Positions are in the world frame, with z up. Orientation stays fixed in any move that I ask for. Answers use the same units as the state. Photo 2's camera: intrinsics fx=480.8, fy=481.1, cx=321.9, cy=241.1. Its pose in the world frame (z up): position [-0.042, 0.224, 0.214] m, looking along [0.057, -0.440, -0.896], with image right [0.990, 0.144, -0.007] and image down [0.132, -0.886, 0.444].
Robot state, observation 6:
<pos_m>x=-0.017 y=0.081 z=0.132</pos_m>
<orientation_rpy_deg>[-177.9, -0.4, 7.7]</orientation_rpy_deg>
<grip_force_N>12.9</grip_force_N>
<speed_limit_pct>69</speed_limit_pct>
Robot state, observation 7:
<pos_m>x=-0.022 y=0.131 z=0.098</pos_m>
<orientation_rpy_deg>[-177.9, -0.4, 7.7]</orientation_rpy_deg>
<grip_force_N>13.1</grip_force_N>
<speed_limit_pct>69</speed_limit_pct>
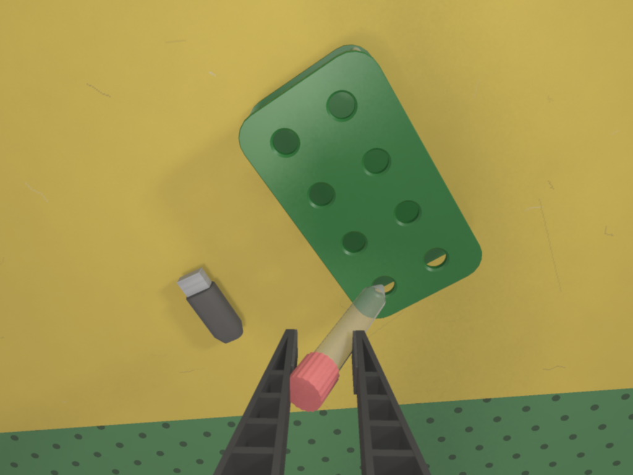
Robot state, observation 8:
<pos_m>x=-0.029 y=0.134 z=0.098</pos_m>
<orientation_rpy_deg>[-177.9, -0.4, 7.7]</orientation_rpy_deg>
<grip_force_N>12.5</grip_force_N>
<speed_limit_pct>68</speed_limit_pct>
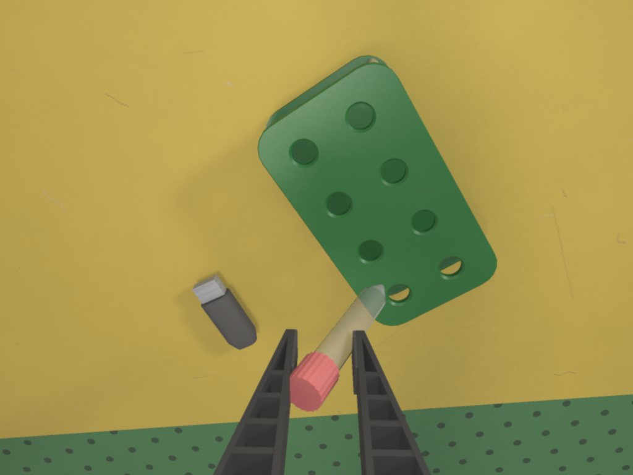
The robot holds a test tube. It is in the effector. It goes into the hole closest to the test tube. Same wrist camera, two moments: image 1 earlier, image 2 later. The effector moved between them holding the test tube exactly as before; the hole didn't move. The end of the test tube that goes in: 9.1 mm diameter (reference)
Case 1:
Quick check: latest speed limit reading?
68%
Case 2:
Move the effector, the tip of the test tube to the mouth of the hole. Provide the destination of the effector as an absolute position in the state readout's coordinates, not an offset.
x=-0.029 y=0.129 z=0.062
